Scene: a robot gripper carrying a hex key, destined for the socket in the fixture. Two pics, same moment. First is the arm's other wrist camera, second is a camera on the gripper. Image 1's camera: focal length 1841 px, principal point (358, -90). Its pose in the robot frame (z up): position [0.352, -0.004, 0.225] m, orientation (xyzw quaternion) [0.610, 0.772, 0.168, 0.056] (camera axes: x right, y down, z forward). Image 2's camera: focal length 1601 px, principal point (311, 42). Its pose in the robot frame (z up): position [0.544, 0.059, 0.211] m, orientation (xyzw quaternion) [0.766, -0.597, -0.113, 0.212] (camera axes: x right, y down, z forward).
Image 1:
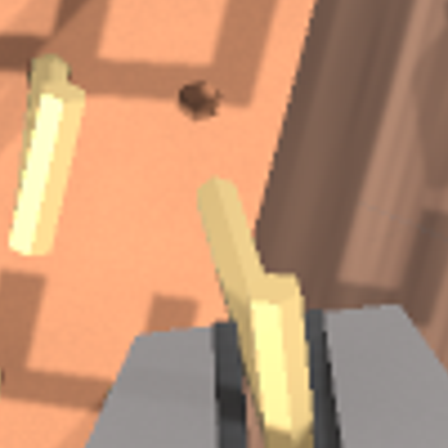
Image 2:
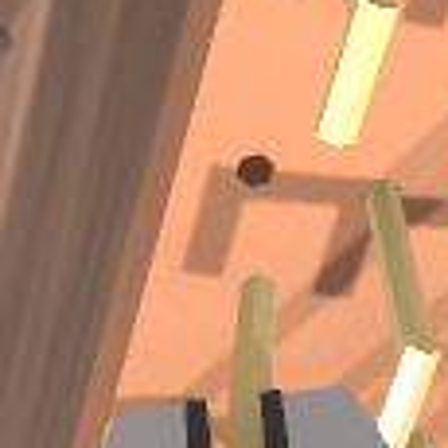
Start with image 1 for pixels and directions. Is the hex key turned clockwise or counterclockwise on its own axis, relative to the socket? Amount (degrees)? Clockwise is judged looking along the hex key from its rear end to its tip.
Unclear from this view: somewhere between 5° counterclockwise and 34° counterclockwise. A closer look or another angle would help.
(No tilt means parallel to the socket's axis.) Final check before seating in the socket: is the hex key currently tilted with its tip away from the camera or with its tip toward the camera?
It is tilted with its tip 2° toward the camera.
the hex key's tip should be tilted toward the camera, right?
no
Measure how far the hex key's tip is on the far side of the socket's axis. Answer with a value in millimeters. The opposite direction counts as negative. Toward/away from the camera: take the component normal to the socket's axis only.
-1
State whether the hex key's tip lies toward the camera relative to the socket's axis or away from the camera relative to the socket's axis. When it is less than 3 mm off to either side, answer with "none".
none
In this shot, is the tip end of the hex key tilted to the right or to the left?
It's tilted to the left.
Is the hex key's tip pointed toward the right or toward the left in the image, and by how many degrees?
Toward the left, 6°
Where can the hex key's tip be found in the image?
(215, 194)
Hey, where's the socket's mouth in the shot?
(198, 101)
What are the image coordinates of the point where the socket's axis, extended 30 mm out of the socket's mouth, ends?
(209, 229)
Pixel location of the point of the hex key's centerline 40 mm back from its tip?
(288, 433)
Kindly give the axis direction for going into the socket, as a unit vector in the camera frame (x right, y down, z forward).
[-0.12, -0.33, 0.94]
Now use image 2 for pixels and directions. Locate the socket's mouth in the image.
(255, 170)
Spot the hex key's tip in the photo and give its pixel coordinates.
(258, 288)
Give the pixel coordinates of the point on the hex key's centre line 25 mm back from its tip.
(246, 425)
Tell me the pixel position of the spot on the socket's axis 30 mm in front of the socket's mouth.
(268, 309)
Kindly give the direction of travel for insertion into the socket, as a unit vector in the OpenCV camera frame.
[-0.08, -0.46, 0.88]
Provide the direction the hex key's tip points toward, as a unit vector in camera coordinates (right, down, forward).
[0.02, -0.43, 0.90]
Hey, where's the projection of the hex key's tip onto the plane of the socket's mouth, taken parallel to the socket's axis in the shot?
(249, 177)
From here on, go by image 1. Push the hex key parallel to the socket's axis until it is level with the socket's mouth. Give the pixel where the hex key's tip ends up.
(206, 93)
